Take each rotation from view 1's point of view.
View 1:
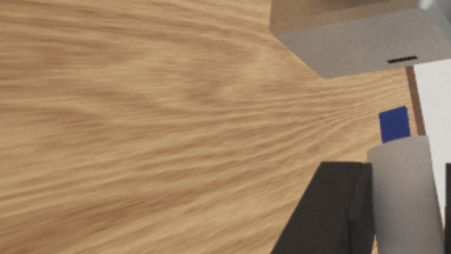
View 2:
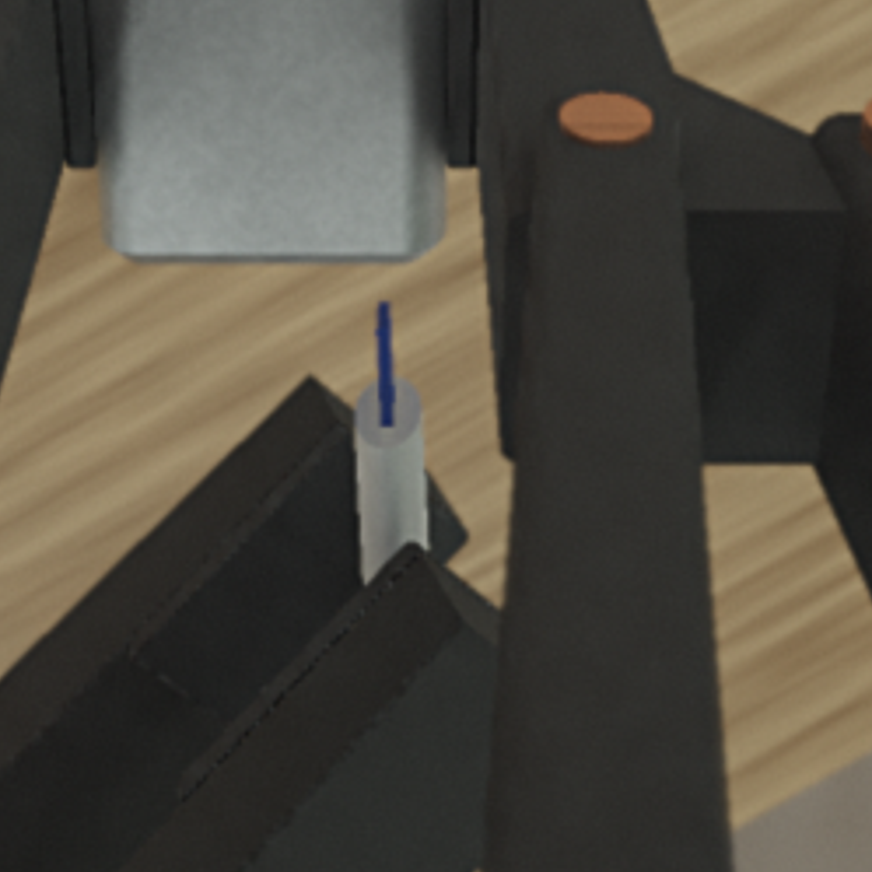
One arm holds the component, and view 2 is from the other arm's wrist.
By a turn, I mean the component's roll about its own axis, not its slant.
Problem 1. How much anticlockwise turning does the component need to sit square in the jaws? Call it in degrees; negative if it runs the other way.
-21
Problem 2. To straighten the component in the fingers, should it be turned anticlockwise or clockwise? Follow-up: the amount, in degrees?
21° clockwise
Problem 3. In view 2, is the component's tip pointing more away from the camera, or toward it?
Toward
